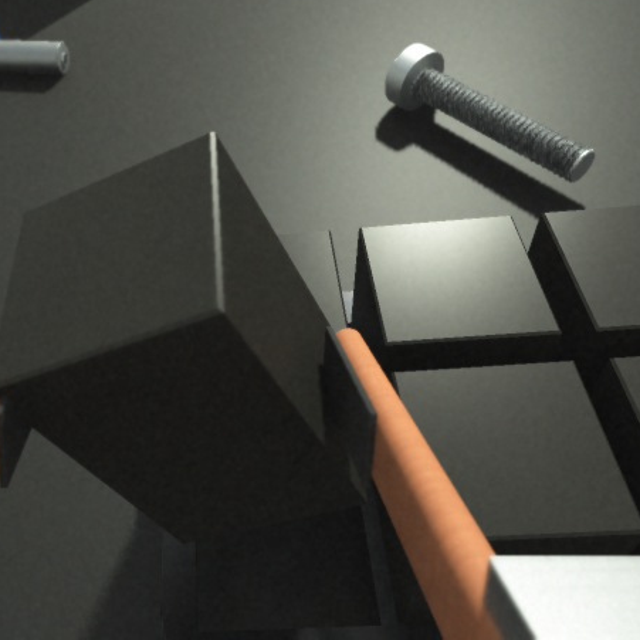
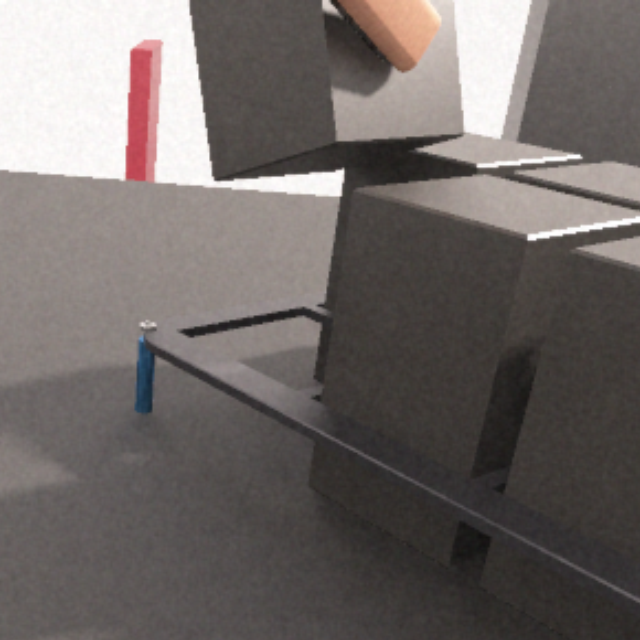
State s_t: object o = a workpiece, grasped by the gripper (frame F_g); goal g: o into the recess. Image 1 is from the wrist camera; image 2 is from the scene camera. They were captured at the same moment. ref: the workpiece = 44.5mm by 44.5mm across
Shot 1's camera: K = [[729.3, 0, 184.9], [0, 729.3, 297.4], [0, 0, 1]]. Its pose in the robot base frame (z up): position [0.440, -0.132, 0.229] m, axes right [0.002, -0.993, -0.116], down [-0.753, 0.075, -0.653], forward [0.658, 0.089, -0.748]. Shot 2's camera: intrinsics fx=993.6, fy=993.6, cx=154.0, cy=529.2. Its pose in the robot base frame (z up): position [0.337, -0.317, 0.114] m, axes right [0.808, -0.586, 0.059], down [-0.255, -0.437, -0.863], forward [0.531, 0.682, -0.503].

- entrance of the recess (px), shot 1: (280, 539)
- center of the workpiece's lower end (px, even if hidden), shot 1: (264, 438)
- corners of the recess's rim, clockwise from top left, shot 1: (195, 467), (353, 458), (381, 625), (196, 631)
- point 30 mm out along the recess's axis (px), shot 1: (278, 492)
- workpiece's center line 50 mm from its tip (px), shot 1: (166, 323)
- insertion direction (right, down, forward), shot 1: [0.12, 0.65, 0.75]
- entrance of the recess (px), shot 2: (300, 344)
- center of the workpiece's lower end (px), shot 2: (335, 160)
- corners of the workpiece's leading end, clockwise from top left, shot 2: (216, 181), (337, 145), (460, 137), (334, 171)
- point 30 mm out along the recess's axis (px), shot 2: (316, 232)
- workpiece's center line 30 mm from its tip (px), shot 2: (322, 32)
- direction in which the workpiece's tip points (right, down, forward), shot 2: [0.16, 0.96, 0.22]
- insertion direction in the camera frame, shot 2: [-0.06, 0.86, 0.50]
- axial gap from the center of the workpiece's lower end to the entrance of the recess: 46.9 mm
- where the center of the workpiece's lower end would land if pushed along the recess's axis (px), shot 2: (310, 338)
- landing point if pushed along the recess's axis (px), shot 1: (270, 520)
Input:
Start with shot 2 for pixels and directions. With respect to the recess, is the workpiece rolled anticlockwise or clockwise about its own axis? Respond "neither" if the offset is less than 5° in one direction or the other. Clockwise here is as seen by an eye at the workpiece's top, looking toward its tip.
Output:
neither
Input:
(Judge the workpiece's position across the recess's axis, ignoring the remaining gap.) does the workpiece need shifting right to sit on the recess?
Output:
no
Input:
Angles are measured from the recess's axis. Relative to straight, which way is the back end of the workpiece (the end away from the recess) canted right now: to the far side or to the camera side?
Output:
Far side
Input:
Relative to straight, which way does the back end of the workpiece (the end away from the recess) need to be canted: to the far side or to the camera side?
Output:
Camera side
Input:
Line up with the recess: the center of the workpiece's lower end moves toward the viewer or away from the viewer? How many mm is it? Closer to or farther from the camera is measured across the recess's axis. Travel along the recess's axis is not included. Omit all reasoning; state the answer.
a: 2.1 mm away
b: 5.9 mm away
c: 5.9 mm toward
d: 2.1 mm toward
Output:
c
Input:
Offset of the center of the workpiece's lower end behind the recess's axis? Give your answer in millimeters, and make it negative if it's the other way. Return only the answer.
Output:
5.9
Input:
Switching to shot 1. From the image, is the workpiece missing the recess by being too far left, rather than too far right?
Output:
Yes
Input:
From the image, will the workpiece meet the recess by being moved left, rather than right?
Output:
No
